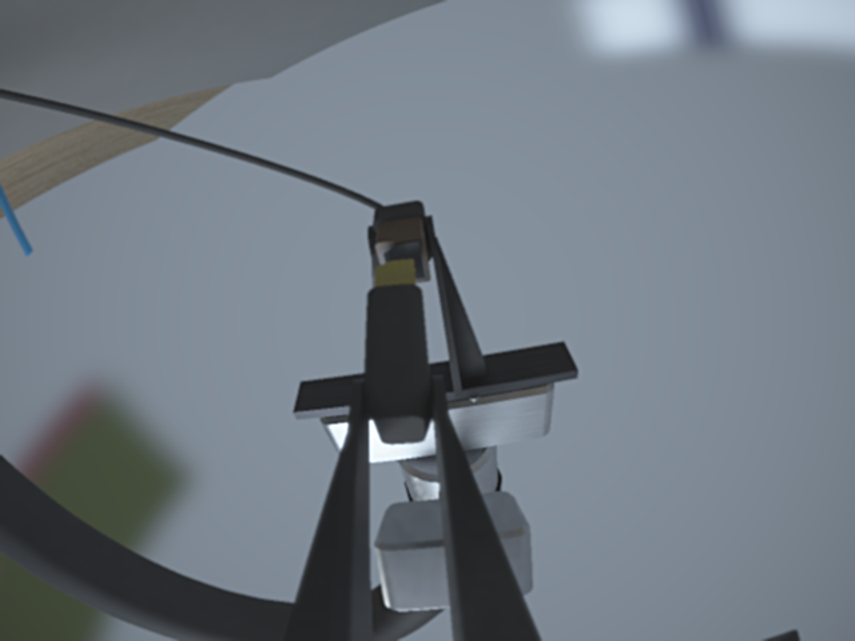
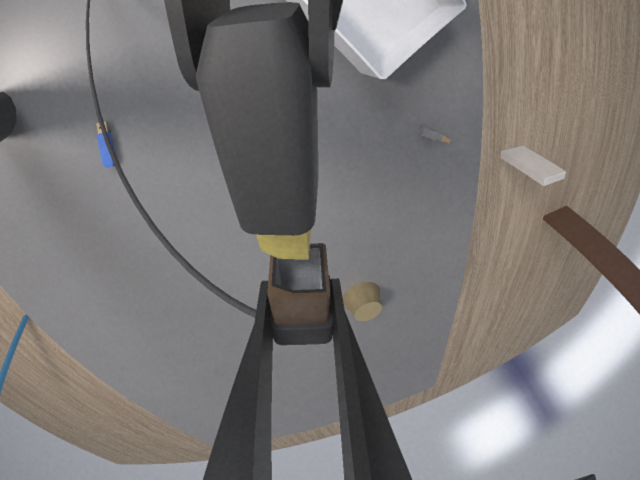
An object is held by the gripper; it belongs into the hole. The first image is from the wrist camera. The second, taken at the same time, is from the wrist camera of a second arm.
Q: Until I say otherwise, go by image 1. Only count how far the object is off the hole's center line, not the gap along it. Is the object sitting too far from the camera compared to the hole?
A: No

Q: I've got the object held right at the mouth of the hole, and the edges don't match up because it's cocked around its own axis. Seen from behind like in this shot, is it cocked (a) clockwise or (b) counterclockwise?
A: a

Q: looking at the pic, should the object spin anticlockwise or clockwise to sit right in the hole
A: anticlockwise

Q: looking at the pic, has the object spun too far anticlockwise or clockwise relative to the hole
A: clockwise

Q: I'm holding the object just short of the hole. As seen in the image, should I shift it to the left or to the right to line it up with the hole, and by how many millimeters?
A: To the right, 2.4 mm

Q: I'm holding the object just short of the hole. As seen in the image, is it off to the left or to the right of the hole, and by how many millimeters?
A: To the left, 2.4 mm

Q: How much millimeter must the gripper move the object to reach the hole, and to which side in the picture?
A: 2.4 mm to the right

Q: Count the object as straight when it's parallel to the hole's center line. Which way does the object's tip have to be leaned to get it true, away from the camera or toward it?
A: Away

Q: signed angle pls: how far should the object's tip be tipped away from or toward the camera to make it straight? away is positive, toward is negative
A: +9°

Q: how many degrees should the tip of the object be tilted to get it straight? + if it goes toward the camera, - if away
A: -9°
